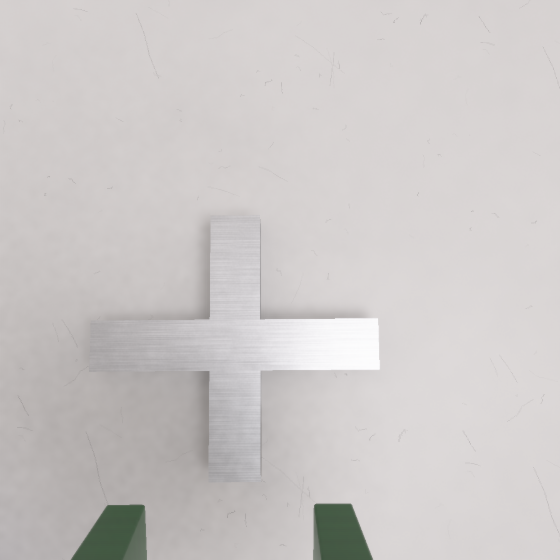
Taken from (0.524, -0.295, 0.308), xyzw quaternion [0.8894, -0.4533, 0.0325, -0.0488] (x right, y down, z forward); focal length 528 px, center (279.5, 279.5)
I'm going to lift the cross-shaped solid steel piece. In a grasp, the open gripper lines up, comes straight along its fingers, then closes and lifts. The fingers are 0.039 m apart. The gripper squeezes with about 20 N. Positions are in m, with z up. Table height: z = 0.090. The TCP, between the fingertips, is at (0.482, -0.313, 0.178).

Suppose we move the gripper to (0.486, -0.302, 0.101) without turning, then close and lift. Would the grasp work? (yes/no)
yes
